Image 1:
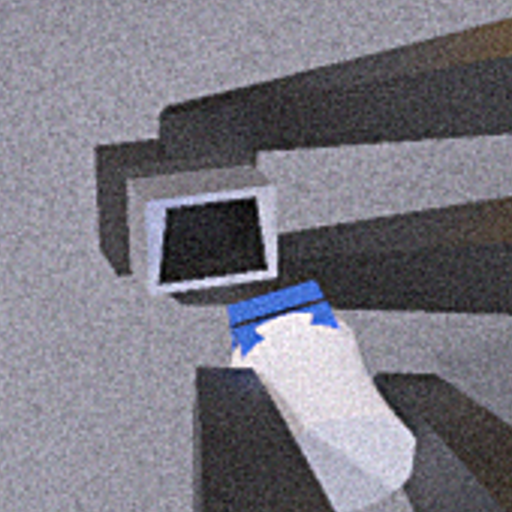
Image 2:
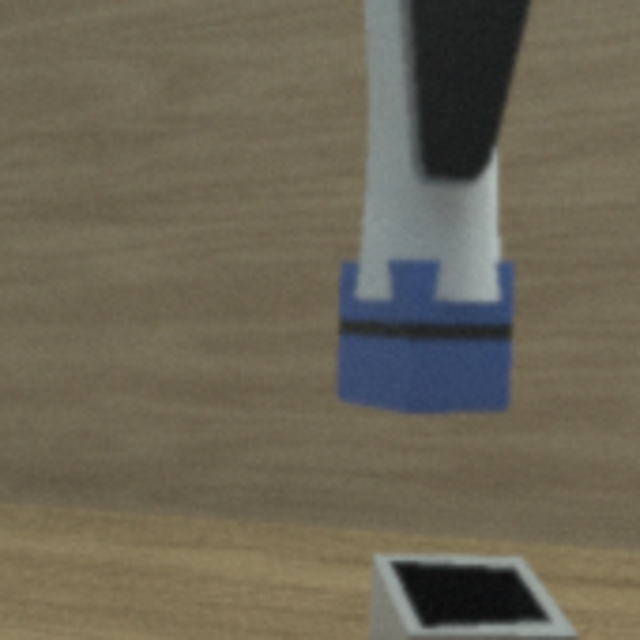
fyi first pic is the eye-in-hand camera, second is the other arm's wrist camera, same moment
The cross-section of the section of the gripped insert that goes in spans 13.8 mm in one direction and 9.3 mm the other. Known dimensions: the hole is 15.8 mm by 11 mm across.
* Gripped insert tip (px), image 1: (279, 325)
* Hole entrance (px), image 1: (212, 240)
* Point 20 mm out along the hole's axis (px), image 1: (266, 296)
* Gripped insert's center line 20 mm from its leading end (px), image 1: (314, 401)
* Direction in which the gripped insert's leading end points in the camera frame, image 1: [0.00, -0.29, 0.96]
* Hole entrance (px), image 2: (468, 592)
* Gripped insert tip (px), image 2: (423, 407)
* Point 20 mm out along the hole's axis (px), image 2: (485, 363)
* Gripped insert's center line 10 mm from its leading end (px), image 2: (427, 282)
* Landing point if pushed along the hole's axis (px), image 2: (410, 604)
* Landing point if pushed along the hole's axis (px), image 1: (233, 274)
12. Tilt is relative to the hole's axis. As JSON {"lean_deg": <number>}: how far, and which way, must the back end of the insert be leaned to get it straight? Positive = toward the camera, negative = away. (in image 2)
{"lean_deg": 10}
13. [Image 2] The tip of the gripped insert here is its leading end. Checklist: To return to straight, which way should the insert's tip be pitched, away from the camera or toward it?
The tip should be pitched 10° away from the camera.
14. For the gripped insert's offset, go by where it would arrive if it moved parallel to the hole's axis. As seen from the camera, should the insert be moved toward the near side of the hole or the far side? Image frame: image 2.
far
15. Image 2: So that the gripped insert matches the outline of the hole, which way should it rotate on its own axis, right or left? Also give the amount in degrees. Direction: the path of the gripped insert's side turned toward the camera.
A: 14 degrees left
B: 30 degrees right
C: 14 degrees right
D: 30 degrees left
A
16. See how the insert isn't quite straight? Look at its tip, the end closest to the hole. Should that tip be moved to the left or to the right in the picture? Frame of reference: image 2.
Left
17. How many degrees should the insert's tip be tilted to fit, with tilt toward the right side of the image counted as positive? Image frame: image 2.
-2°
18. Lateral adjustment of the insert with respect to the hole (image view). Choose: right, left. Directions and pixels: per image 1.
Left
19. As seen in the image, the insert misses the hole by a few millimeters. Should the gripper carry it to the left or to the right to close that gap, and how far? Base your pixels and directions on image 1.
To the left, 3 mm
